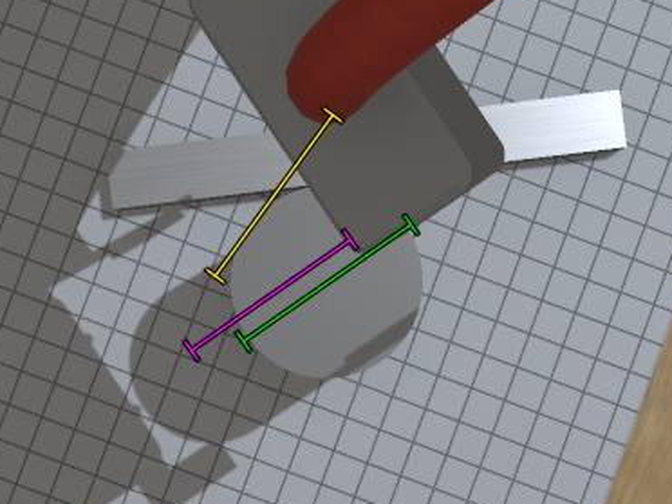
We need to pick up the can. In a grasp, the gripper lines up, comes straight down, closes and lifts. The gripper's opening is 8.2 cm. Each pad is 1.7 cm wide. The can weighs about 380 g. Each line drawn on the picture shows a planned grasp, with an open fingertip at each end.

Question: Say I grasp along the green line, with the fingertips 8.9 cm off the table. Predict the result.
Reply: It's held firmly, and lifts cleanly.
